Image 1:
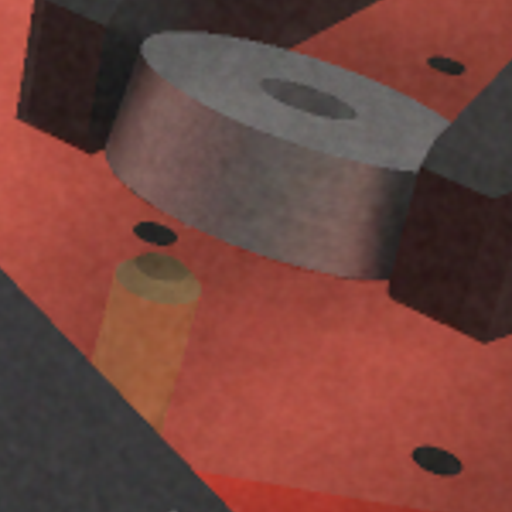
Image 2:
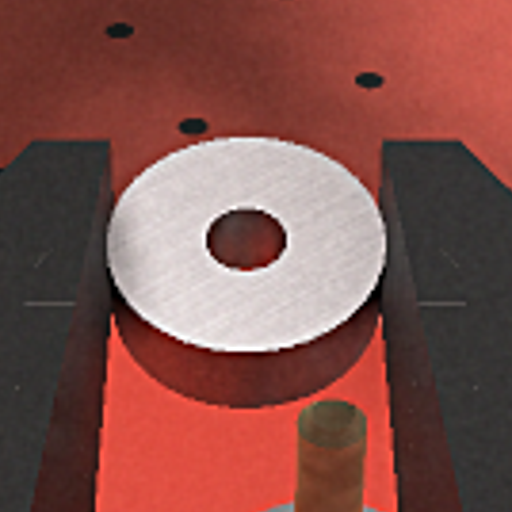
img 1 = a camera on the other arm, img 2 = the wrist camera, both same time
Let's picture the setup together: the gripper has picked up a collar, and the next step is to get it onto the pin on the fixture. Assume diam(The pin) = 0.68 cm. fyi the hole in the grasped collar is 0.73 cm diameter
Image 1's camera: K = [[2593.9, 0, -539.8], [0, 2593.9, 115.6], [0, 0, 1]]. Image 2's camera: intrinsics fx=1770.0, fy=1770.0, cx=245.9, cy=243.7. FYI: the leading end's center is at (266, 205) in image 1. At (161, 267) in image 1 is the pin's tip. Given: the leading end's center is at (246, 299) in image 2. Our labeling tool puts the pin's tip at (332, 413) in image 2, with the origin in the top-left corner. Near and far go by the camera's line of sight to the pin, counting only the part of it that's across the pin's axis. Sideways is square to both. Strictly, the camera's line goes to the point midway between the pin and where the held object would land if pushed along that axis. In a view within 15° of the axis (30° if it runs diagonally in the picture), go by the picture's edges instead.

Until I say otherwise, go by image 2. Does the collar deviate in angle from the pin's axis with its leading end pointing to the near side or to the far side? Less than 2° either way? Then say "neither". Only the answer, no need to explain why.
Far side
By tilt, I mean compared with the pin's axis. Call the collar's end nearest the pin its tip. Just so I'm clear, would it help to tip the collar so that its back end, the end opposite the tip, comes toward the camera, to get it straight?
No
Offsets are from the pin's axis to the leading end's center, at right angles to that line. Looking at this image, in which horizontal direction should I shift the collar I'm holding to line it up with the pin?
To the right.
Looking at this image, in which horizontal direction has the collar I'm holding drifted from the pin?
To the left.
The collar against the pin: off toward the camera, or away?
away
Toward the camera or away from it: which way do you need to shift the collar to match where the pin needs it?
Toward
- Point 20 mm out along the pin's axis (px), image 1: (221, 46)
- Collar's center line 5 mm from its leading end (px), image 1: (289, 145)
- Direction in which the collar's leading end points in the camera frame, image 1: [-0.23, 0.91, 0.35]
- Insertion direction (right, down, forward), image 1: [-0.09, 0.87, 0.49]
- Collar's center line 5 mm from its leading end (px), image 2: (246, 266)
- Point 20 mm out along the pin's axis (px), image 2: (339, 251)
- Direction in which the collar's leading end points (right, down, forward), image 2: [0.00, 0.64, 0.77]
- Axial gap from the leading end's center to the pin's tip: 11 mm
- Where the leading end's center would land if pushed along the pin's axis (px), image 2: (246, 387)
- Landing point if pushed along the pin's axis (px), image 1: (230, 329)
